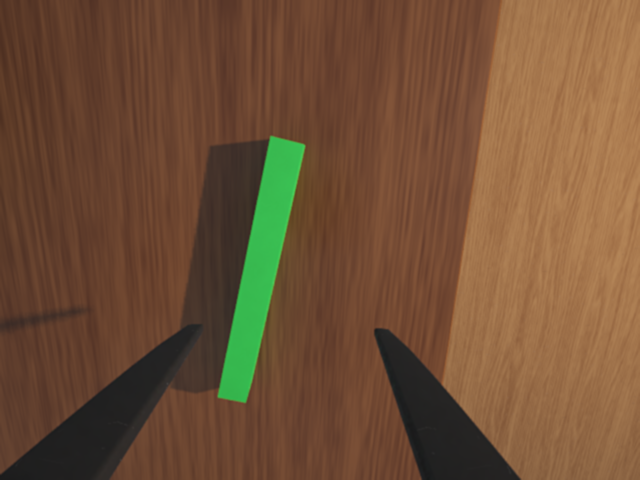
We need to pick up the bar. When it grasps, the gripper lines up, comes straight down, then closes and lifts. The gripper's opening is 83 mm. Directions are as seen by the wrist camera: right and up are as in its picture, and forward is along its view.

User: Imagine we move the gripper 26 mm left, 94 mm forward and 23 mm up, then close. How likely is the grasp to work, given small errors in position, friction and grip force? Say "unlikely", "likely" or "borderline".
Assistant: likely

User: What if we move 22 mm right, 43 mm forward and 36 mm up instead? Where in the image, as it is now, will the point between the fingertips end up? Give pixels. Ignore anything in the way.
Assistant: (331, 252)

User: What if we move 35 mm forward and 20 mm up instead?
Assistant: (294, 280)
